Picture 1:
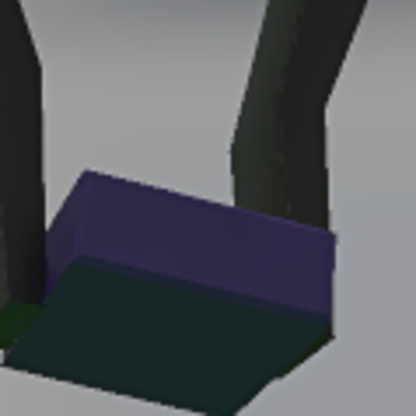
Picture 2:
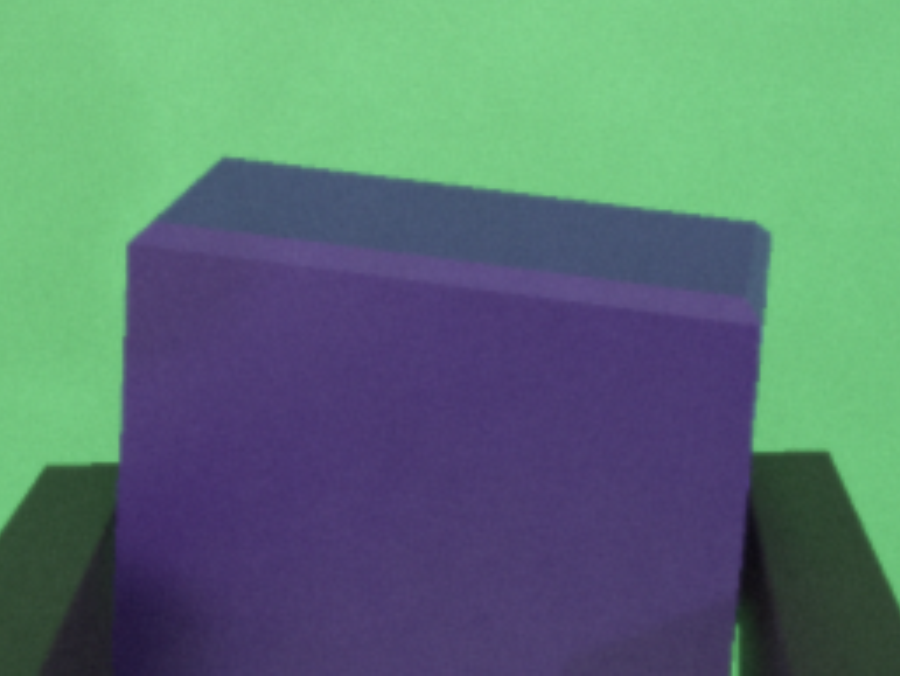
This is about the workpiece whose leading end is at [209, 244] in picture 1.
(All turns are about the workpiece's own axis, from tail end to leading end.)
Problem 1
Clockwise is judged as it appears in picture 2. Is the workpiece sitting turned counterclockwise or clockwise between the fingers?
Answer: clockwise

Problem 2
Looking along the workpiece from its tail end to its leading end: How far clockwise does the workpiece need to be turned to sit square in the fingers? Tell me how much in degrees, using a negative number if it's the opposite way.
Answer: 10
